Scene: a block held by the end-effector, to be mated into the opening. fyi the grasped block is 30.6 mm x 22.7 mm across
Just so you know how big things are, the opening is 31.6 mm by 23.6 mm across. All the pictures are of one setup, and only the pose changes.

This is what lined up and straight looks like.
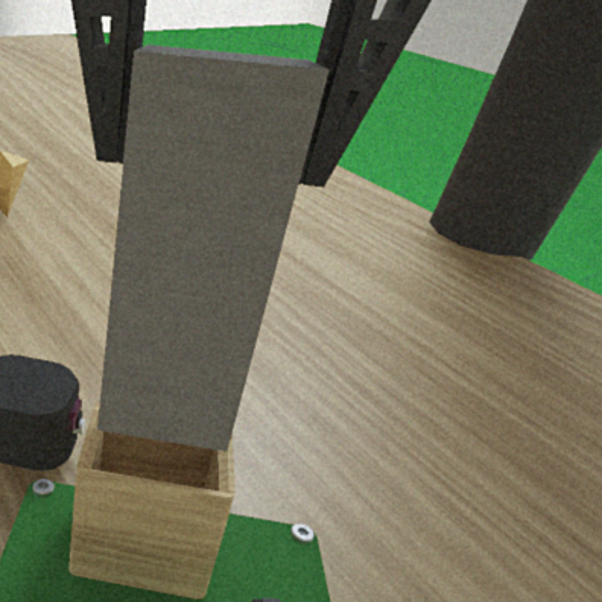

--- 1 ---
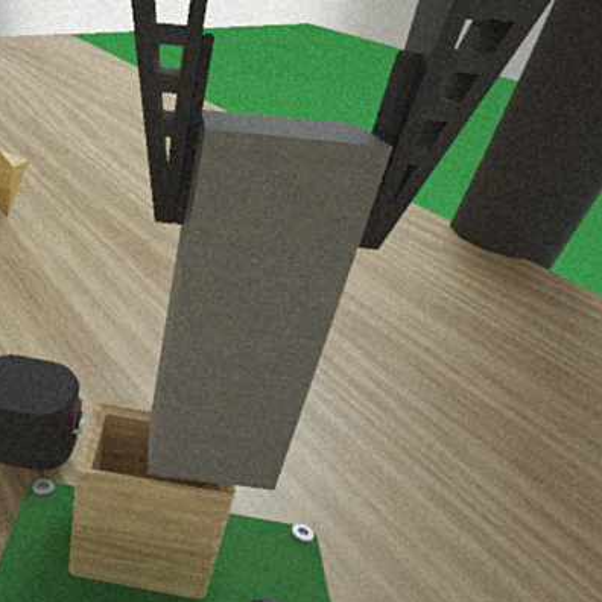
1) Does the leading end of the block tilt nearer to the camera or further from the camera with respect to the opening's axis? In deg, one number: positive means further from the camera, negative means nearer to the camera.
0
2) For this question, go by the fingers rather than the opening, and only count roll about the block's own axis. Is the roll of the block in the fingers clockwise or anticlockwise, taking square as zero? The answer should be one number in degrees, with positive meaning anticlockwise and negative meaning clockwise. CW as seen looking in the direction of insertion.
+3
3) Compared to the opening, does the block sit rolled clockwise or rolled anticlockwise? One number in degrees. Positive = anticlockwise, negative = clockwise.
+3

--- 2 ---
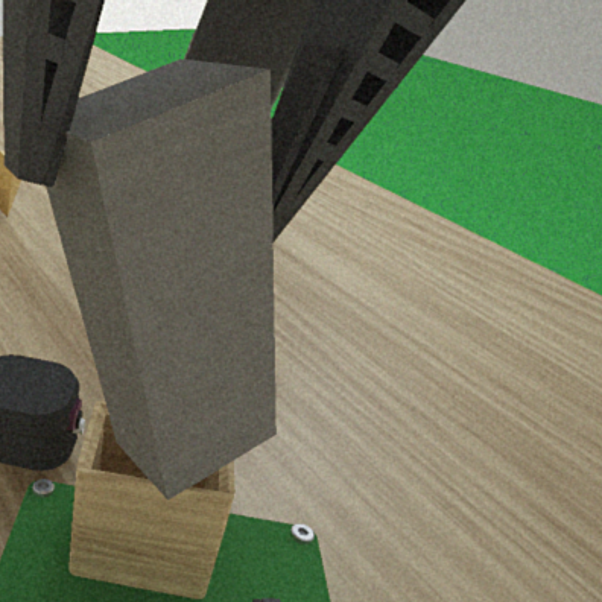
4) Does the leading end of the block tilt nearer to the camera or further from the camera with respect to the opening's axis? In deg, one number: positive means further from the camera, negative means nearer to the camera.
+10
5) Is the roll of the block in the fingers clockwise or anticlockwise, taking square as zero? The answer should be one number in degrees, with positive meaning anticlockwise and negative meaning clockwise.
+6
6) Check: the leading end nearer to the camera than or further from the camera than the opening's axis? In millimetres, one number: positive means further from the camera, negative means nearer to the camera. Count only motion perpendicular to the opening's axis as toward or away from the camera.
-5.9
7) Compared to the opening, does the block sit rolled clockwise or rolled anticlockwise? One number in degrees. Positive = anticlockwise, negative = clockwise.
+38

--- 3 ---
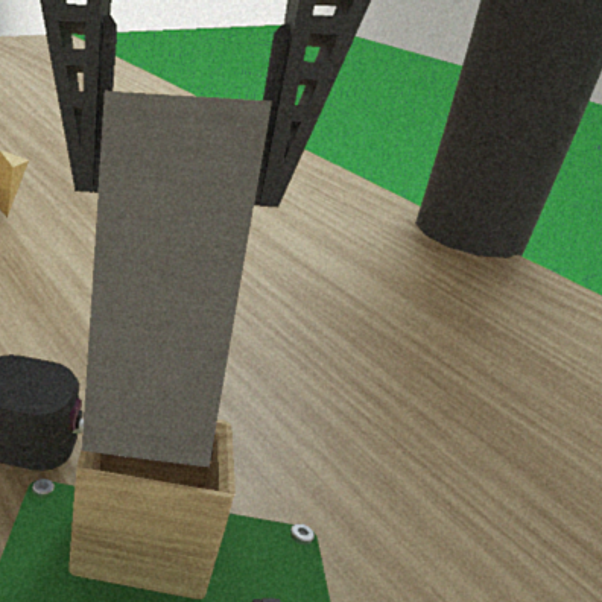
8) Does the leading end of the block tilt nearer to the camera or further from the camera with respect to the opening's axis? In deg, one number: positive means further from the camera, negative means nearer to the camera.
-10
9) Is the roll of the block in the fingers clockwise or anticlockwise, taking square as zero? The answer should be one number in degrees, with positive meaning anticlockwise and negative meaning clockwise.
0
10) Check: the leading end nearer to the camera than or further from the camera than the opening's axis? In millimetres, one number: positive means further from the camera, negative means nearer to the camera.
-0.9
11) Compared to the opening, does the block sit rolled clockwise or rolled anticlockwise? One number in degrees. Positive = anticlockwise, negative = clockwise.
+1

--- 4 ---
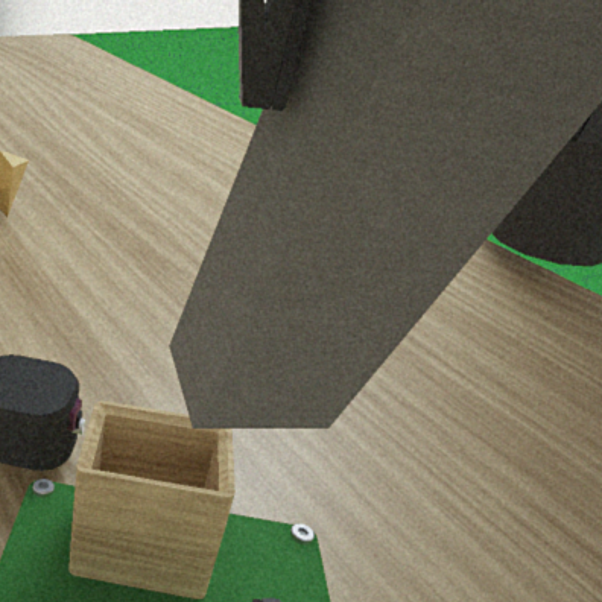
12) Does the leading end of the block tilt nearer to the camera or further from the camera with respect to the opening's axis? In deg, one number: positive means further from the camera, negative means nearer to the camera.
+13
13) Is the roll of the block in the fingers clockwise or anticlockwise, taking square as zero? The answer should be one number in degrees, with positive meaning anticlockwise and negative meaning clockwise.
+18
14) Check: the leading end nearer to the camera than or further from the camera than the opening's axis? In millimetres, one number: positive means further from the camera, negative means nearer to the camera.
-7.4
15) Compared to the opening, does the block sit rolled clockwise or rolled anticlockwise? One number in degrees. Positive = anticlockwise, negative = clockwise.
+19

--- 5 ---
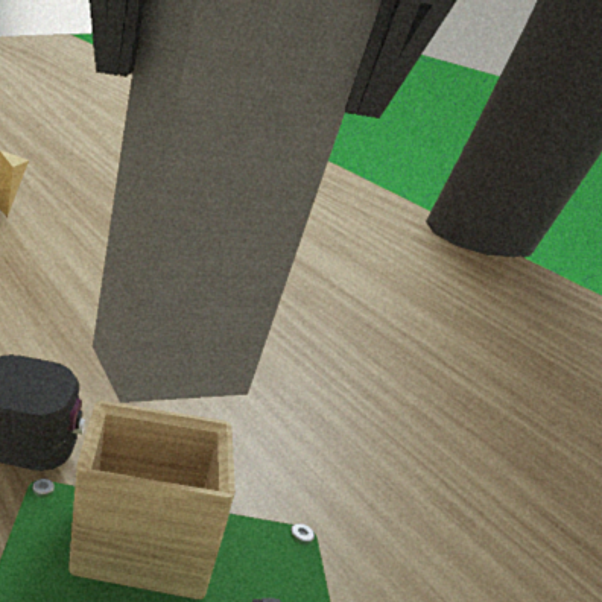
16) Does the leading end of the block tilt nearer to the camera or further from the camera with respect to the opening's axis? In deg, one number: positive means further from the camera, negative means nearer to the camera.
0
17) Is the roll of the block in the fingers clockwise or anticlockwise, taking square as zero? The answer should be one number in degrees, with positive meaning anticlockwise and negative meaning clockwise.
+25
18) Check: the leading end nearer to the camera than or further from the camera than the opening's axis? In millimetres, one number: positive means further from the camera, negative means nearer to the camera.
-2.2
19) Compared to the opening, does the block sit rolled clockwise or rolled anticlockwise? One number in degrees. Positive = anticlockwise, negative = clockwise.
+25

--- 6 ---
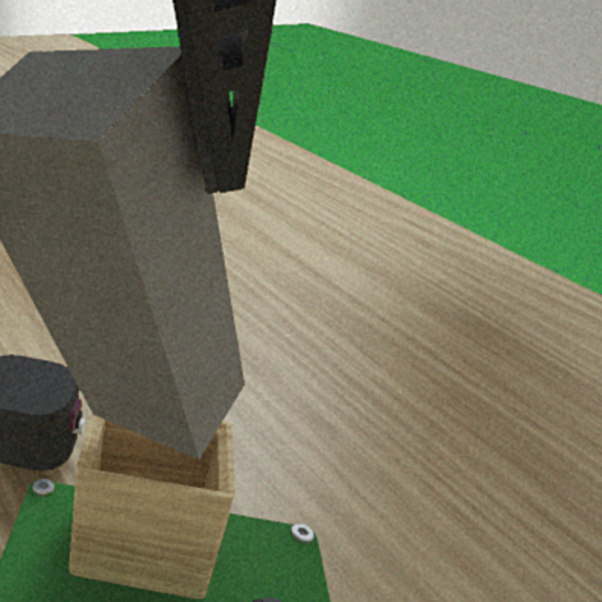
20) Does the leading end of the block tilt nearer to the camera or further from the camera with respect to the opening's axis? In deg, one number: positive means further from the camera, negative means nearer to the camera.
+22
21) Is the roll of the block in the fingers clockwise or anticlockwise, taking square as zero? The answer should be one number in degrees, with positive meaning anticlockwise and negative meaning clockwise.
-28
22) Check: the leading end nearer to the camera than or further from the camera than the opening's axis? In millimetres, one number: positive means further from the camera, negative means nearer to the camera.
-0.1
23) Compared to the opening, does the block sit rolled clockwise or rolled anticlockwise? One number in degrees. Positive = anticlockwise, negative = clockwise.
-28

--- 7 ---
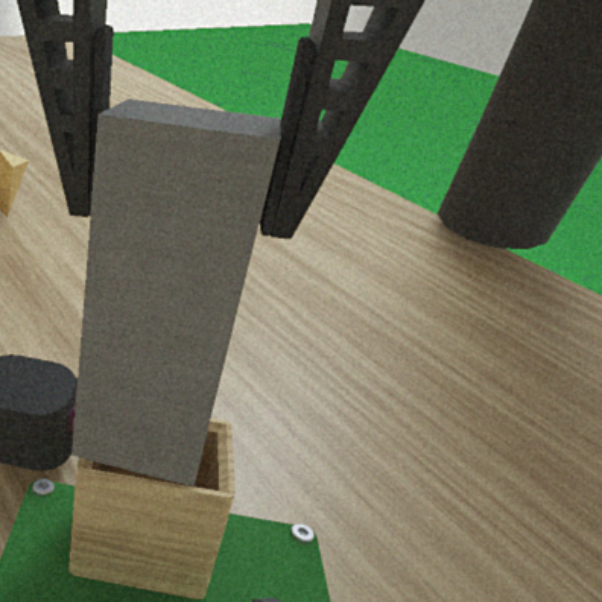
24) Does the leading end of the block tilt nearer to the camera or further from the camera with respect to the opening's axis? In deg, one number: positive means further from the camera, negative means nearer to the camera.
0
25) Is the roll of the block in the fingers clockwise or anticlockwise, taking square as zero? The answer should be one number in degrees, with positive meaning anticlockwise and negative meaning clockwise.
-5
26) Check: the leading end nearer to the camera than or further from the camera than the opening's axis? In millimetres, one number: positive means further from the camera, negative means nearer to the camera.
-1.1
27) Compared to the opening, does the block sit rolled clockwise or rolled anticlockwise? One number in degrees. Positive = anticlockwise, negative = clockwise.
-6
